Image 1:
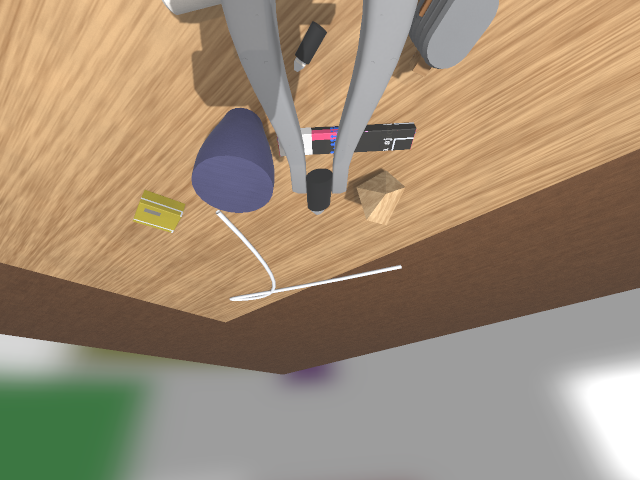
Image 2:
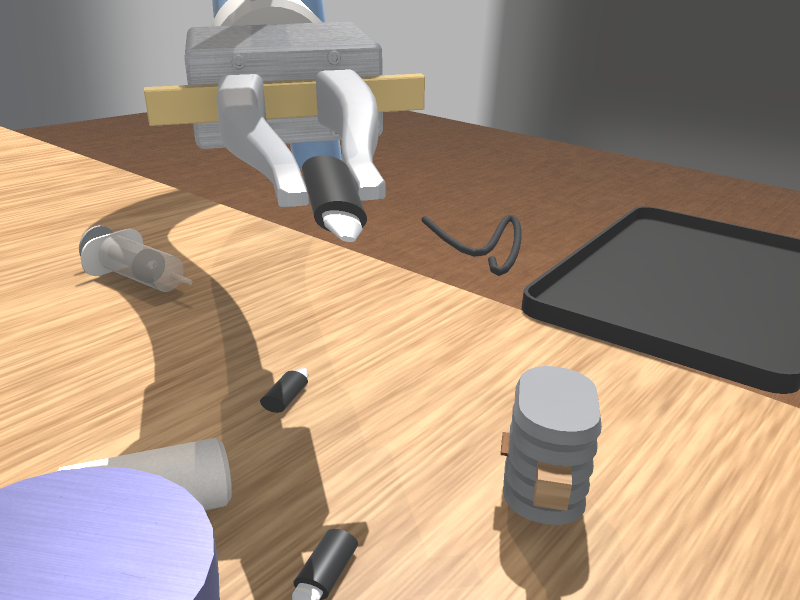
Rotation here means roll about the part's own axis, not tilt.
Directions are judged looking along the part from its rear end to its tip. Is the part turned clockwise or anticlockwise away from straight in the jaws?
Anticlockwise

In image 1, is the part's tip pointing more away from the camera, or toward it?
Away
